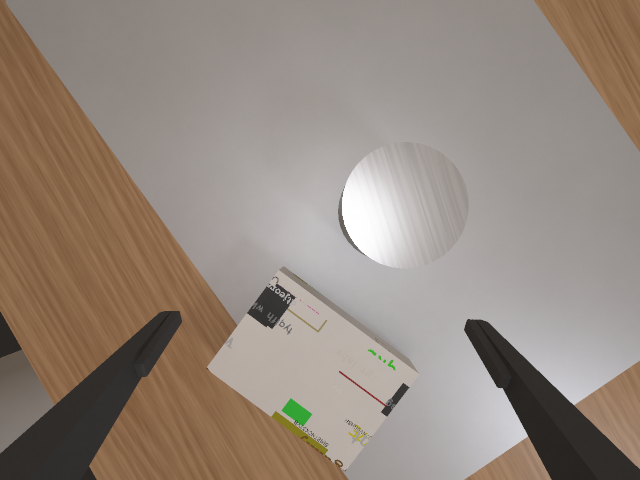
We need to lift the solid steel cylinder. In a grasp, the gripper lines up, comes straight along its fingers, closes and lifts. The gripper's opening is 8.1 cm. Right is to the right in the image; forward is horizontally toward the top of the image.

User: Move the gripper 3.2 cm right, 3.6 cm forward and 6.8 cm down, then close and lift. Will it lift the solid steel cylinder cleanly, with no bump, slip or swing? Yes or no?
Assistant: Yes

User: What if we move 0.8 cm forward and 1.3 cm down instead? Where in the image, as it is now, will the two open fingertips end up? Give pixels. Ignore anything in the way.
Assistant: [200, 282] and [446, 288]

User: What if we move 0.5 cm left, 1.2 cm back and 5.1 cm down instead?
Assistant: [225, 310] and [400, 315]

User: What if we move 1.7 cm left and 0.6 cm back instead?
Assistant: [123, 335] and [404, 343]

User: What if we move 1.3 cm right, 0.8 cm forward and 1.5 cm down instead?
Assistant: [239, 280] and [480, 287]
